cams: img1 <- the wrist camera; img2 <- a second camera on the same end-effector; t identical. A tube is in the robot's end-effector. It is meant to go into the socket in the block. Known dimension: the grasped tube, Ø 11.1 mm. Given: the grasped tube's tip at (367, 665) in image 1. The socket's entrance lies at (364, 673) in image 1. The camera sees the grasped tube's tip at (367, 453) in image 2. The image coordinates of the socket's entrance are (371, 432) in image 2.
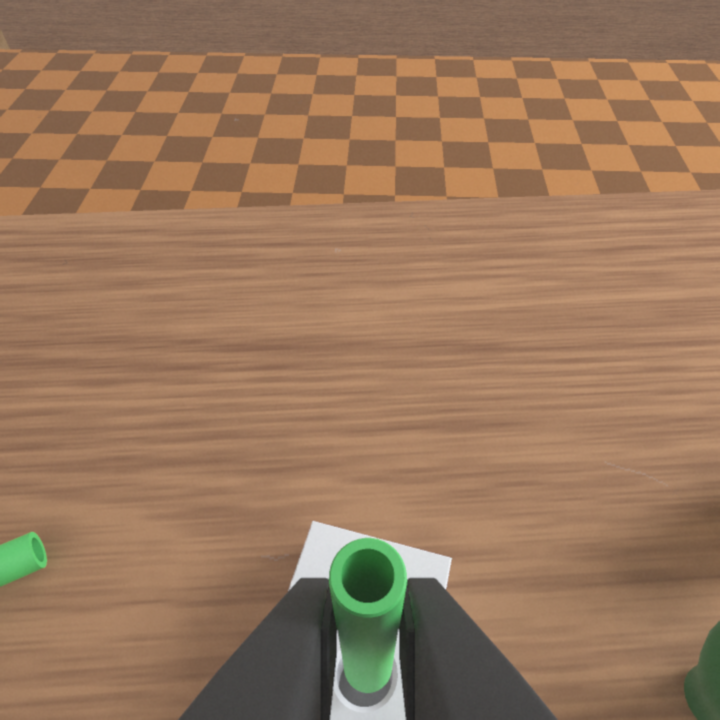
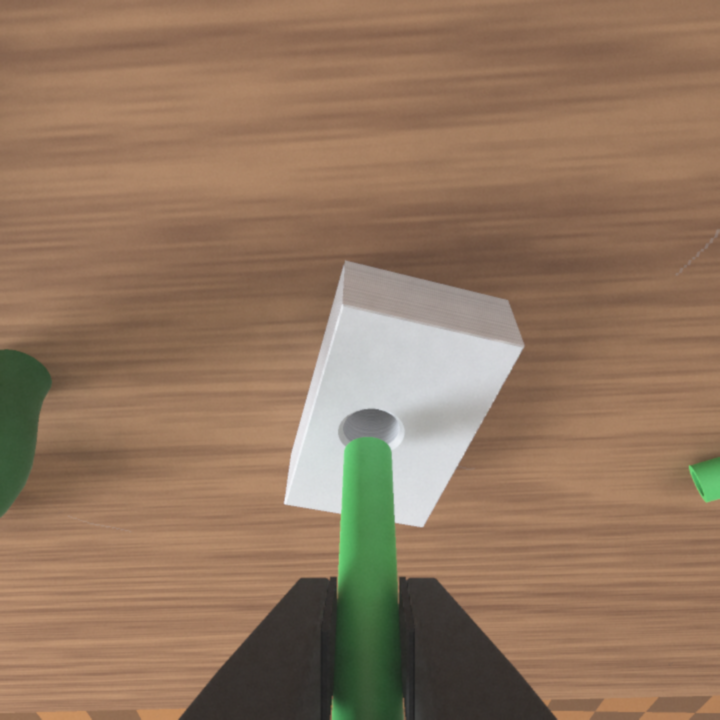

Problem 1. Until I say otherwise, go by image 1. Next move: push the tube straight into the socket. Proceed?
Yes. It's lined up and straight, so guide it straight in.
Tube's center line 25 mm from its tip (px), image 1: (367, 639)
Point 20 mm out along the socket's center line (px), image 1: (364, 655)
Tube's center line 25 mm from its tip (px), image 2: (367, 550)
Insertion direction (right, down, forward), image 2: [0.00, -0.62, 0.78]
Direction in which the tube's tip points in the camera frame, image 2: [0.00, -0.62, 0.78]
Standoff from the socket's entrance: 6.0 mm
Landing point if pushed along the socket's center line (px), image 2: (367, 434)
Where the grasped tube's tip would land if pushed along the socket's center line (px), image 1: (367, 670)
